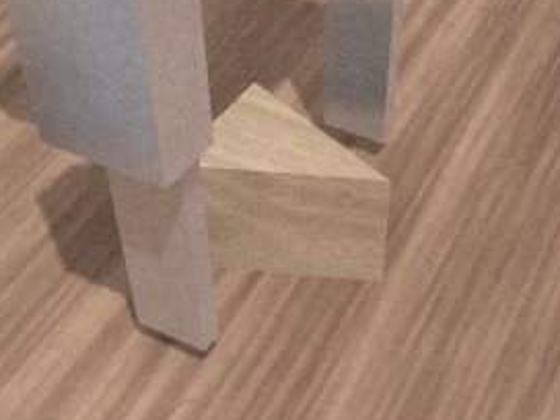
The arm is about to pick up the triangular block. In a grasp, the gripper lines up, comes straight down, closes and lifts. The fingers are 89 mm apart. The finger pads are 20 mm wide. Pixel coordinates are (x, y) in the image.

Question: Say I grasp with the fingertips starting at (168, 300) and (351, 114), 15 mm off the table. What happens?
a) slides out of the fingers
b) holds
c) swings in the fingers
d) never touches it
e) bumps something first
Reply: b
